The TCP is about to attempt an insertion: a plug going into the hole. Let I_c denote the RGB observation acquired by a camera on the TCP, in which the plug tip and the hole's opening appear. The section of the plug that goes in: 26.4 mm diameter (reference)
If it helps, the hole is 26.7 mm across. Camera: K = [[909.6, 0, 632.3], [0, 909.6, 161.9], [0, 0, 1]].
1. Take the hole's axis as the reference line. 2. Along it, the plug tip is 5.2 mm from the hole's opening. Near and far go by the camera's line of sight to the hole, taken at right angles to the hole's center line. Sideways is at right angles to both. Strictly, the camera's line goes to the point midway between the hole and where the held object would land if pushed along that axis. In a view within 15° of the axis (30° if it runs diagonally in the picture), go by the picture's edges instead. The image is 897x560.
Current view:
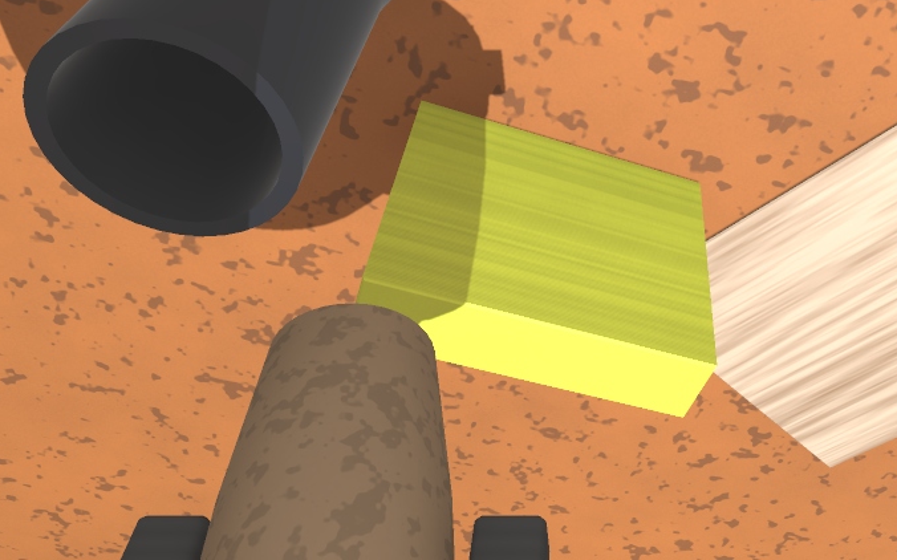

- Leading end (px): [353, 359]
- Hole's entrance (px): [166, 137]
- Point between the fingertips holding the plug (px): [348, 533]
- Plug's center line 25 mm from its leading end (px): [335, 528]
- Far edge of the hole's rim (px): [142, 210]
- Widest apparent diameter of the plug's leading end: 167 px
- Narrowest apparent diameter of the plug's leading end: 107 px
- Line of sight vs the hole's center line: 44°
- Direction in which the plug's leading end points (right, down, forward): [-0.16, -0.60, 0.78]
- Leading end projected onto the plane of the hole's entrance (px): [362, 331]
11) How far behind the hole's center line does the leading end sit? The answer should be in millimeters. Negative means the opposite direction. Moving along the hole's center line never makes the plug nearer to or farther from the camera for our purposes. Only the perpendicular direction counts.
20.5
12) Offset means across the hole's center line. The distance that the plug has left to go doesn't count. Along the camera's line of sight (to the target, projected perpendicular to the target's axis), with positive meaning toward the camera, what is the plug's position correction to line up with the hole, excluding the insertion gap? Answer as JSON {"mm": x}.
{"mm": 20.5}
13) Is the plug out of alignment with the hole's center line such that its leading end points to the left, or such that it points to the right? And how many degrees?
Left, 8°
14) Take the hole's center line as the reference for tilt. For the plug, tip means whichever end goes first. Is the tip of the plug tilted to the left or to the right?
The tip is tilted to the left.
